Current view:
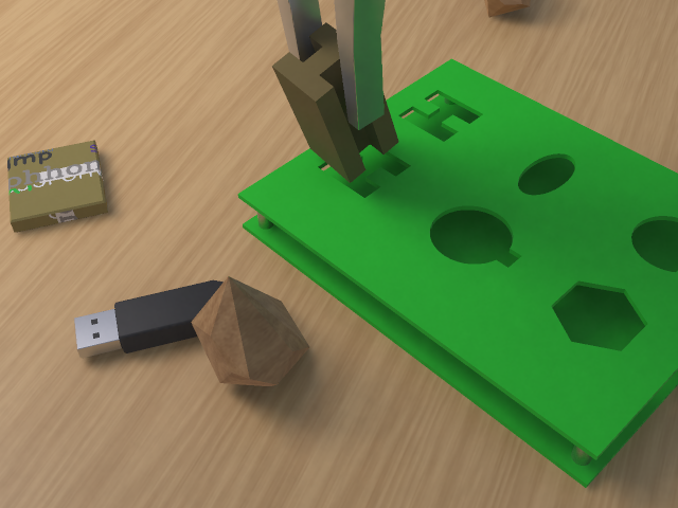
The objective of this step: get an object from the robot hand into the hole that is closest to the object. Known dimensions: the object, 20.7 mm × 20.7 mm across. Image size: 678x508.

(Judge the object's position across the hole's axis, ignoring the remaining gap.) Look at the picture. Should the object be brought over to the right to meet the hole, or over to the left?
right
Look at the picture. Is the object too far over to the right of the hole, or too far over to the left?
left
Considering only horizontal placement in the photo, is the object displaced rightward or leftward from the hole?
It's displaced leftward.
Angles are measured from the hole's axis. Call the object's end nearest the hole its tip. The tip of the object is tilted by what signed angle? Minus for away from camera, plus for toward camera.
-13°
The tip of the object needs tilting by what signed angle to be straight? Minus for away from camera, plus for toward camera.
+13°
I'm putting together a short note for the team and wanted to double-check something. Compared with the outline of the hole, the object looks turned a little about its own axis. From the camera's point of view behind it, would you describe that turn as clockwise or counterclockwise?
Clockwise
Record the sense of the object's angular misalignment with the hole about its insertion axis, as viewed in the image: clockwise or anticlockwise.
clockwise
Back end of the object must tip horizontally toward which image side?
Right
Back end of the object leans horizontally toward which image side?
Left
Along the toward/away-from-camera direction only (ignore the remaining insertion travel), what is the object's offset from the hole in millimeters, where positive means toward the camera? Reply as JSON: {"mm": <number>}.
{"mm": -3}
